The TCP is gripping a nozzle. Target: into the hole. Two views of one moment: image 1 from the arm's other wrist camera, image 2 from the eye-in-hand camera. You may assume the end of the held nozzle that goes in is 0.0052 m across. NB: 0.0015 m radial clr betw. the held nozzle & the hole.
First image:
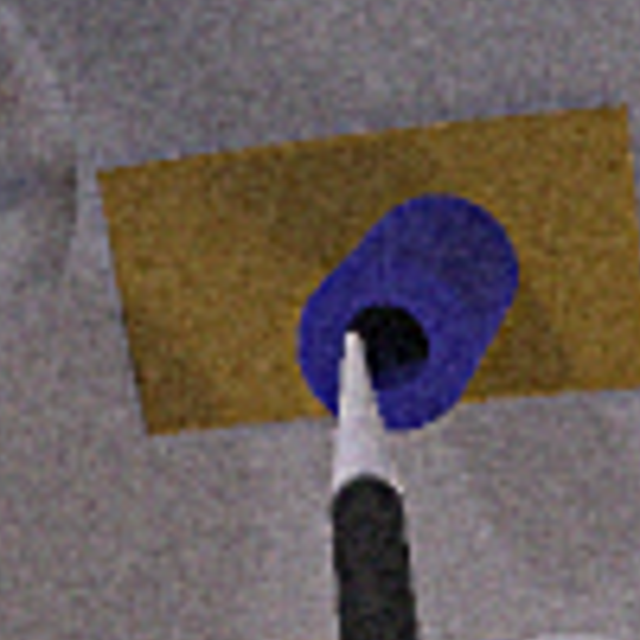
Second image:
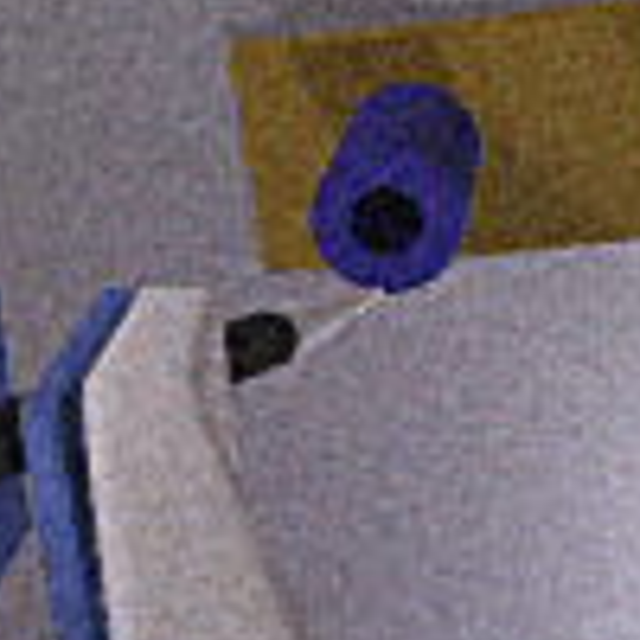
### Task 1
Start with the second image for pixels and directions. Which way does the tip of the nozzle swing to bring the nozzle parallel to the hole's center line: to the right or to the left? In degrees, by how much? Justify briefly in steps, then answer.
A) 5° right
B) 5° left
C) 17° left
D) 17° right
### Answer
Tip at (379, 293)
50 mm back along its center line: (155, 383)
If it were straight, that would be at (306, 514)
The difference has a component of 186.4 px to the left
At about 12.98 px/mm, that's 186.4 / 12.98 = 14.4 mm
Its back end leans asin(14.4 / 50) = 17° that way, so its tip points to the right
Answer: C
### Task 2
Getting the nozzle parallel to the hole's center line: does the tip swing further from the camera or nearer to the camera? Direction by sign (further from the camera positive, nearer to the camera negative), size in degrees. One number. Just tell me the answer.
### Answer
-7
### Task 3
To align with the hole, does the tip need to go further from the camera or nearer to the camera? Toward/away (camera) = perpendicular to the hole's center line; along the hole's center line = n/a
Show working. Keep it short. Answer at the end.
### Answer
The second image: tip at (379, 293), hole at (385, 222)
The first image: tip at (352, 337), hole at (384, 347)
Let g be the gap along the axis, d the offset away from the second image's camera, and s the offset to the right in the second image
s ≈ 1.7 mm
In the second image it looks 7.1 mm out along the axis: 0.34 g + 0.94 d - 0.01 s = 7.1
In the first image it looks 0.9 mm out along the axis: 0.34 g - 0.9 d + 0.28 s = 0.9
Solving: g = 10.9 mm, d = 3.6 mm
Answer: Nearer
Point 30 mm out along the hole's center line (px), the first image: (307, 457)
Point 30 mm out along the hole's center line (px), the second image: (349, 325)
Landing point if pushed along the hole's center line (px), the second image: (391, 257)
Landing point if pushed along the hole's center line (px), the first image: (378, 304)
